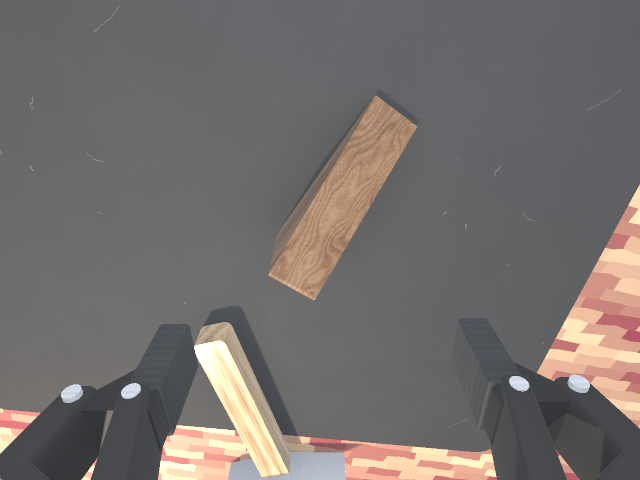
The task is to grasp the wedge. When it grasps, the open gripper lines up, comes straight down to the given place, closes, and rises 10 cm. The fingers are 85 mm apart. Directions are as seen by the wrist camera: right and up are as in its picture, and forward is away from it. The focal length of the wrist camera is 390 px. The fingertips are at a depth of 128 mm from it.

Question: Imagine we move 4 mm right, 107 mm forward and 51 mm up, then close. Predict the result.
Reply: It's held firmly, and lifts cleanly.

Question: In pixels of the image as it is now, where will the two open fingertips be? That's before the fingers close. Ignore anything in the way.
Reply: (257, 212) and (398, 209)

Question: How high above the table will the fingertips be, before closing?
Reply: 13 mm
